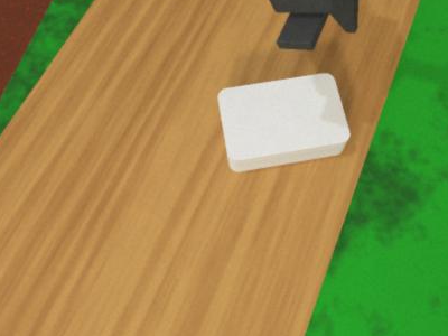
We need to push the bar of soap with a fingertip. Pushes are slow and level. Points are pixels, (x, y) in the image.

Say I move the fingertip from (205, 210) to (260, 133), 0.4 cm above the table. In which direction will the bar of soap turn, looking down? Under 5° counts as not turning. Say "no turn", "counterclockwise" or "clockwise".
clockwise
